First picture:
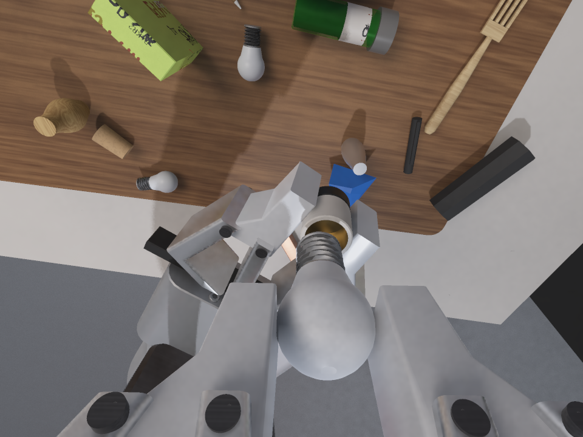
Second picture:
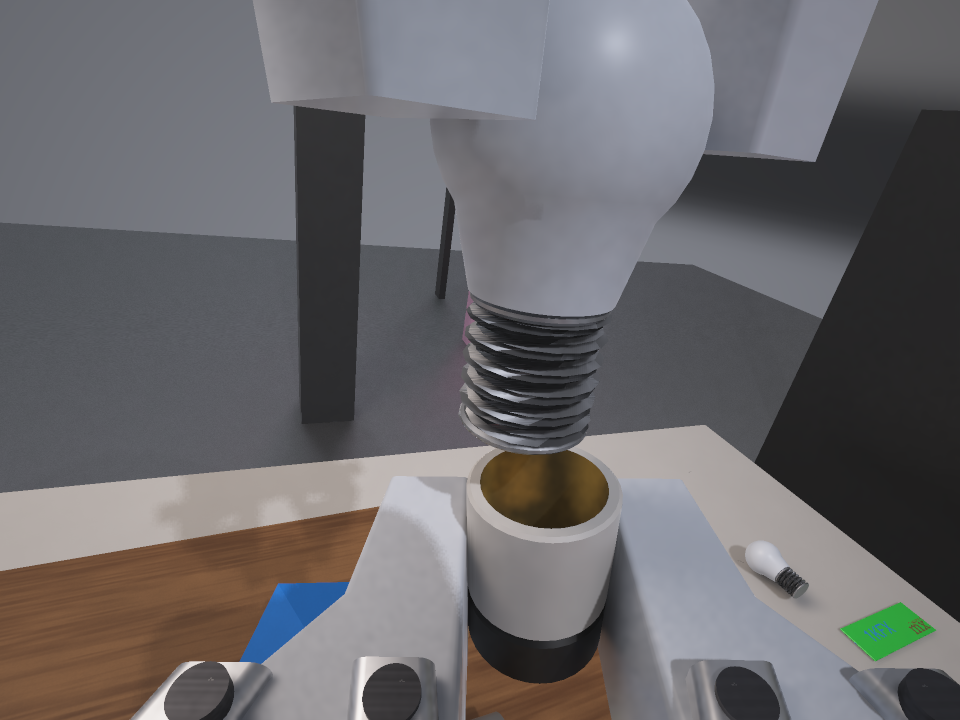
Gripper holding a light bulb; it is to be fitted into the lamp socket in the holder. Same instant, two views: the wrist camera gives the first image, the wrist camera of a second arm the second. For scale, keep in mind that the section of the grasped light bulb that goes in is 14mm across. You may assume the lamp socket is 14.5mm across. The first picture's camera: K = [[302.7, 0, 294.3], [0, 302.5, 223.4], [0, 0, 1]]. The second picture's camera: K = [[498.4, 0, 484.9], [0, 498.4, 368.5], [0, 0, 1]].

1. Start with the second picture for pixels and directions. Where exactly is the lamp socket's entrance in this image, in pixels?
x=543, y=482
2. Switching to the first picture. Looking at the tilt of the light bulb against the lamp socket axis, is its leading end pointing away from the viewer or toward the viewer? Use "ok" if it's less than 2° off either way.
ok
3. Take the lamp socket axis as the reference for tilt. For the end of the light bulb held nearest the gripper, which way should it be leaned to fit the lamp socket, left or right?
left
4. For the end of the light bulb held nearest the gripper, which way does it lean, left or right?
right
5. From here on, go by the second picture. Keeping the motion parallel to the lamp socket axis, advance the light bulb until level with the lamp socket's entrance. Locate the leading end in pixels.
x=519, y=481
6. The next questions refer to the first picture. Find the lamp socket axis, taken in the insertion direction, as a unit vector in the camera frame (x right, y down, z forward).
[0.11, -0.53, 0.84]
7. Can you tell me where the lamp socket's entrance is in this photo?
x=326, y=238
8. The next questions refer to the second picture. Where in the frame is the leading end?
x=522, y=421
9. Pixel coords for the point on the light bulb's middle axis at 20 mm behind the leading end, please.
x=550, y=228
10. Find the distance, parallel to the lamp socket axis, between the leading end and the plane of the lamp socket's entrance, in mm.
8.0 mm
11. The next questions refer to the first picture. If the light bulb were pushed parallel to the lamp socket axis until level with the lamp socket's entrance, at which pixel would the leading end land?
x=319, y=234
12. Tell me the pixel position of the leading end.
x=318, y=248
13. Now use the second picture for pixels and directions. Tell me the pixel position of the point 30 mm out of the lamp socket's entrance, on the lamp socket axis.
x=564, y=206
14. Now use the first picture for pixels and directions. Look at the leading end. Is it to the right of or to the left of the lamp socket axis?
Left
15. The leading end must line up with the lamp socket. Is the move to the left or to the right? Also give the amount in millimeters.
Right, 2.3 mm
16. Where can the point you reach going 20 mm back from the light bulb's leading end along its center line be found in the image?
x=322, y=297
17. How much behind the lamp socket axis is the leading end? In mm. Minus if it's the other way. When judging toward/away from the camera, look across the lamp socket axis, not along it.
-1.5
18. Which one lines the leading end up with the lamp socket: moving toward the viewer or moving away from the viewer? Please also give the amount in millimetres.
Away, 1.5 mm
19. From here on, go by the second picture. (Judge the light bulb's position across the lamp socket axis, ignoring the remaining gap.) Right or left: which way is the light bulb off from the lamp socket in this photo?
It's off to the left.
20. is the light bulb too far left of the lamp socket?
yes
